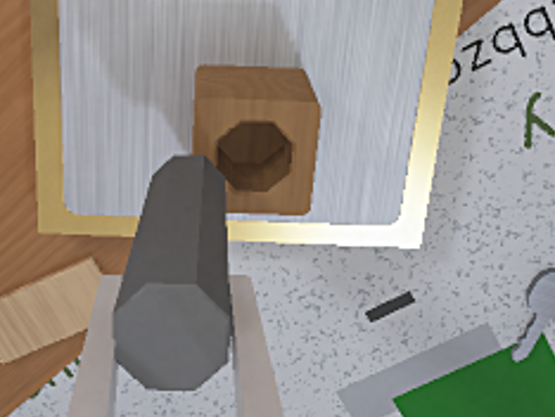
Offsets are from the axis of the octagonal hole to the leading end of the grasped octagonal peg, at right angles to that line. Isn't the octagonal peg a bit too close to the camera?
No

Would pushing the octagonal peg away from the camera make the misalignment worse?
Yes

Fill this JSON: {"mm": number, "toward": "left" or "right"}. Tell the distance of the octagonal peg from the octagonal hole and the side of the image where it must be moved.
{"mm": 19, "toward": "right"}

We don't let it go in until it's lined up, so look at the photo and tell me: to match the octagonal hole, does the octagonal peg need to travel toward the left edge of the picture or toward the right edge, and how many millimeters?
Toward the right edge, 19 mm

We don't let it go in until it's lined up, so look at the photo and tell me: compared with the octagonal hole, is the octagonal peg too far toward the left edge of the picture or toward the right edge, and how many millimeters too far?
Toward the left edge, 19 mm

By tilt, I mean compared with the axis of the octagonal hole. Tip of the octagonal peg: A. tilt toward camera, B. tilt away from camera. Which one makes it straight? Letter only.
A
